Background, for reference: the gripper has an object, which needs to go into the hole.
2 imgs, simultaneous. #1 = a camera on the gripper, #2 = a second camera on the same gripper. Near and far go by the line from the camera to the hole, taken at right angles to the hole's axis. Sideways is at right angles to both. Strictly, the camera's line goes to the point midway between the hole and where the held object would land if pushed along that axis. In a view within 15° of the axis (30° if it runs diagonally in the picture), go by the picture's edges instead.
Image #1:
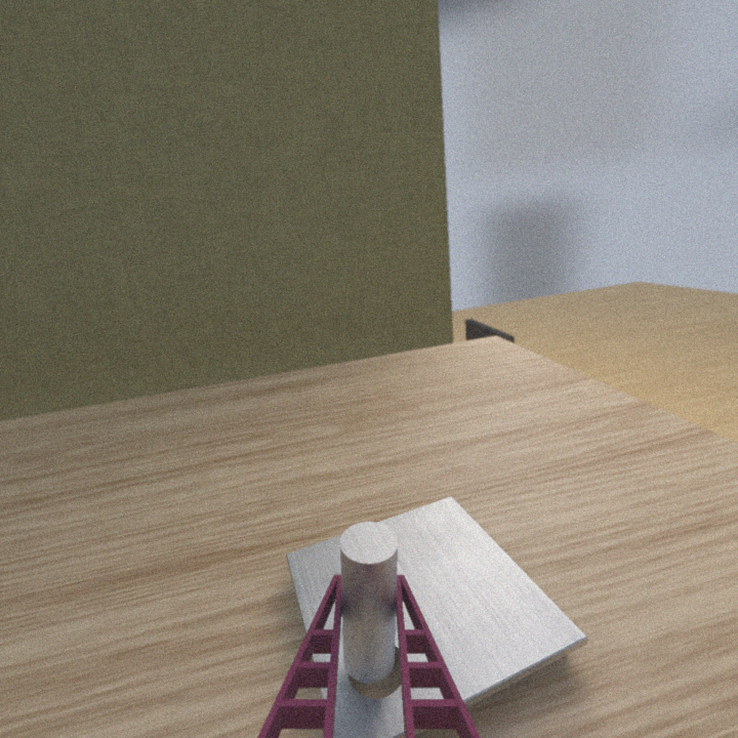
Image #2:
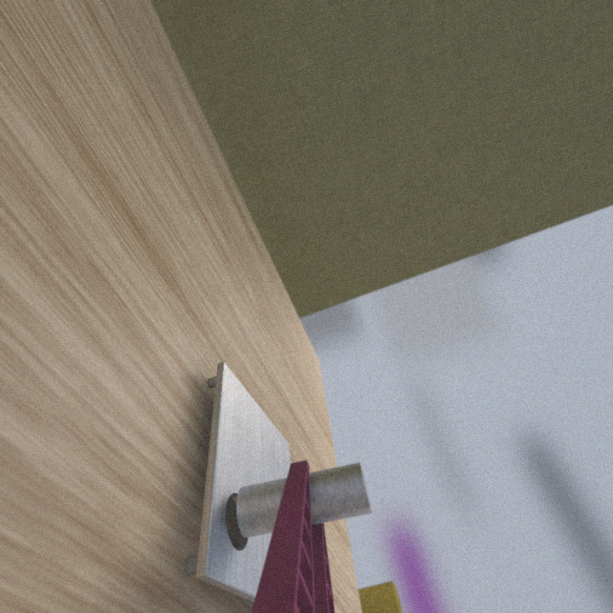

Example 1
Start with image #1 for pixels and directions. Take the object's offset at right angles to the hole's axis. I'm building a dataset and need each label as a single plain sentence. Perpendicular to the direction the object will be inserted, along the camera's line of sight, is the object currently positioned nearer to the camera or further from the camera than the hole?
It is positioned further from the camera.

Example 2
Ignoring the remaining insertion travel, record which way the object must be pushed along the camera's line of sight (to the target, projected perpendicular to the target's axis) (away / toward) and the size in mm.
Toward, 1 mm

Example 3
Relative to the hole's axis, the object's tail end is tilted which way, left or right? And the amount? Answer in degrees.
Right, 6 degrees

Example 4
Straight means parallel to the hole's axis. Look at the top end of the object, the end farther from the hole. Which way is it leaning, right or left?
Right
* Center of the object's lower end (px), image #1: (368, 656)
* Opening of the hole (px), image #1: (376, 667)
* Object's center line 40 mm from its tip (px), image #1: (368, 555)
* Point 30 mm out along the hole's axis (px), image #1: (366, 595)
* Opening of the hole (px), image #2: (237, 520)
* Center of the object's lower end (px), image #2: (244, 511)
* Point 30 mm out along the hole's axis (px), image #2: (315, 497)
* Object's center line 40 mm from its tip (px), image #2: (352, 489)
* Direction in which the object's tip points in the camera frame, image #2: [-0.97, 0.24, 0.08]
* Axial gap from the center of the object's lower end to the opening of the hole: 3 mm
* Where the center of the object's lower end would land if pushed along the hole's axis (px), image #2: (236, 513)
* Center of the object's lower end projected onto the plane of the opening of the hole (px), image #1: (370, 664)
